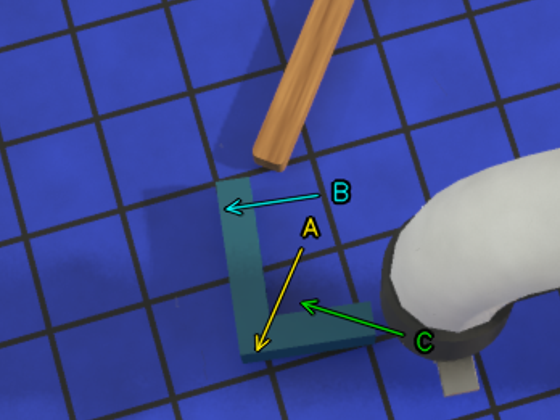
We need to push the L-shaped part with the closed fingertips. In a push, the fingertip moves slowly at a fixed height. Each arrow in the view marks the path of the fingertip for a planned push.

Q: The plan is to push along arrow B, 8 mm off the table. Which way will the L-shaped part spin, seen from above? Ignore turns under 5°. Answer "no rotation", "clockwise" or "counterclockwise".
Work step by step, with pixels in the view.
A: The push goes from (318, 195) to (227, 209).
In the view, it goes mostly left.
The center of mass is at (273, 292).
The push's line passes above the center of mass.
Pushing left, above the center of mass, turns it counterclockwise.
Answer: counterclockwise
